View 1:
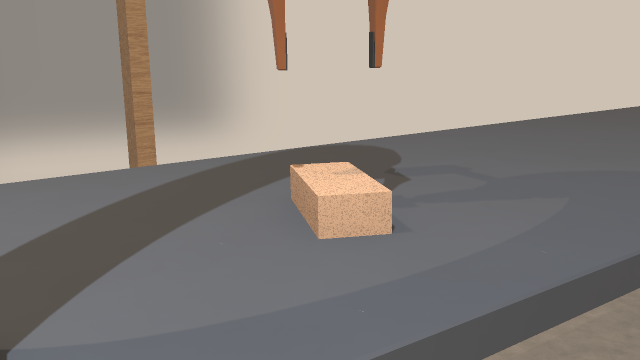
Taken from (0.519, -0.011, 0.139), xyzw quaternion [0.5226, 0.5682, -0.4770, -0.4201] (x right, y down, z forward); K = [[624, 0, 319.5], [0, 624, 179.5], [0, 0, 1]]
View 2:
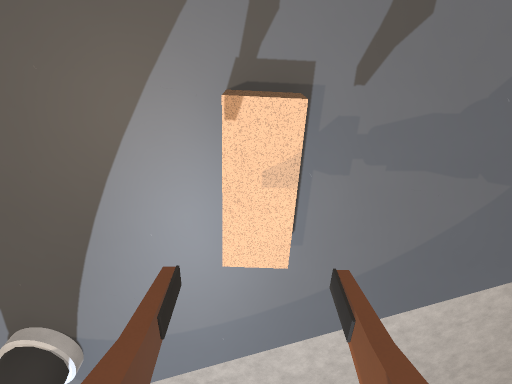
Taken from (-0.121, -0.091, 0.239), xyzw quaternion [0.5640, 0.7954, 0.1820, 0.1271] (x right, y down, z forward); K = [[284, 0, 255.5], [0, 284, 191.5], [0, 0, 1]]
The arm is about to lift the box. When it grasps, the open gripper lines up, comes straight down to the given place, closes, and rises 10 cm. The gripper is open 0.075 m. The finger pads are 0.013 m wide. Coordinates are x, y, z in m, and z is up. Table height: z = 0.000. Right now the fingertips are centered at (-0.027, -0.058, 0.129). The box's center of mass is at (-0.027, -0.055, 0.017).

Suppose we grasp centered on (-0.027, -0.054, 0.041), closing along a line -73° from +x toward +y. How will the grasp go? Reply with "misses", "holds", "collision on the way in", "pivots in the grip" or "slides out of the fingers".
misses
